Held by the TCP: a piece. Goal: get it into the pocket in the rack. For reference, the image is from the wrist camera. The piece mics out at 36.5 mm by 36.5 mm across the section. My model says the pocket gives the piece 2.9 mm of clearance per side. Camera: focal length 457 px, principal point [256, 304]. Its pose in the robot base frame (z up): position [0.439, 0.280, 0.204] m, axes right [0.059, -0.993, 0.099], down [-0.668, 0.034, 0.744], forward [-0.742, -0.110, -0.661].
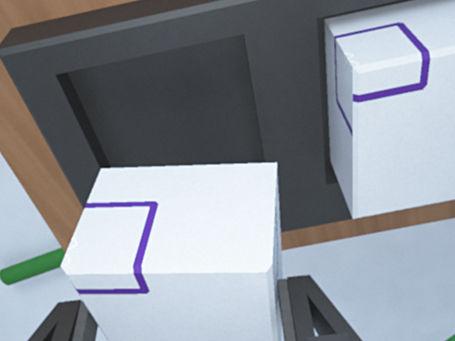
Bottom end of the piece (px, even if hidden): [203, 228]
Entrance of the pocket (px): [176, 142]
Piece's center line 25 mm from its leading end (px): [188, 313]
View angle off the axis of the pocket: 29°
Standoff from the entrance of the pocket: 22.0 mm
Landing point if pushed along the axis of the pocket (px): [201, 176]
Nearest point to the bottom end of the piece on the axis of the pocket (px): [174, 193]
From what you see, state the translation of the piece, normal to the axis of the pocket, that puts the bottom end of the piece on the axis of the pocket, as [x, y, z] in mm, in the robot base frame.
[9.6, 6.0, 0.0]
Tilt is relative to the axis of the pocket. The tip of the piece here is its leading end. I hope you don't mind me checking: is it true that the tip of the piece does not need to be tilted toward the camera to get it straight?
Yes
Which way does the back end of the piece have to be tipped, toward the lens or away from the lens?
Toward the lens
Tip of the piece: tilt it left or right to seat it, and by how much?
Left by 8°
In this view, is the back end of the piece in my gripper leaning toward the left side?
Yes
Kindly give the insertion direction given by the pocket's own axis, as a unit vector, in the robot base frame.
[0.00, 0.00, -1.00]
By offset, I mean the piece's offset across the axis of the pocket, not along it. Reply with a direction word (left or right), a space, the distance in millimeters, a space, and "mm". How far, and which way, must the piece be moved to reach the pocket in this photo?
left 6.4 mm
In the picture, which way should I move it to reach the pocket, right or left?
left
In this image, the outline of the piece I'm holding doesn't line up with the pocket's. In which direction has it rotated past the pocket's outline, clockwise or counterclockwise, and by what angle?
Clockwise, 5°.
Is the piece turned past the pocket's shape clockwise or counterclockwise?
clockwise
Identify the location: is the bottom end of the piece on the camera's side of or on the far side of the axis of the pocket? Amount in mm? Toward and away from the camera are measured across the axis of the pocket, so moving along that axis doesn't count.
Far side, 9.3 mm
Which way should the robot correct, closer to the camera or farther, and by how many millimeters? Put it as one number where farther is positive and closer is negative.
-9.3 mm
